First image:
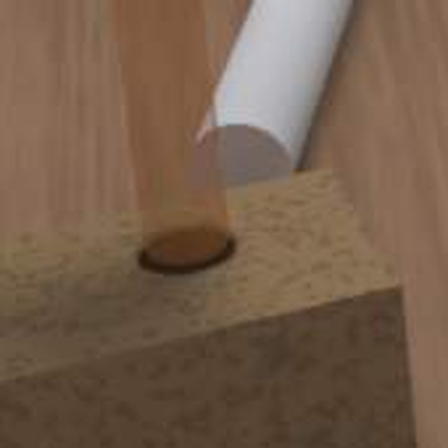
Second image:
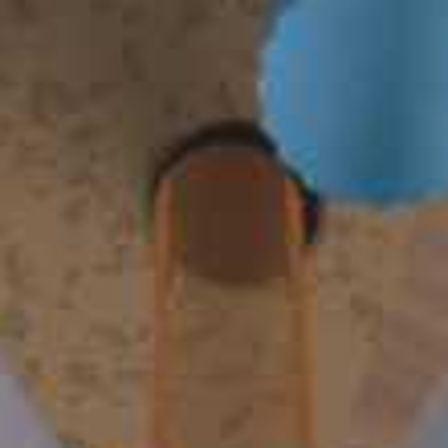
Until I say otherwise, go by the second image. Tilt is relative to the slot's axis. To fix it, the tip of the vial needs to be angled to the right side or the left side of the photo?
It needs to be angled to the right side.

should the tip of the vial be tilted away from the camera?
yes

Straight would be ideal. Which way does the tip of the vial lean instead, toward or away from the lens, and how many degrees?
Toward the lens, 2°
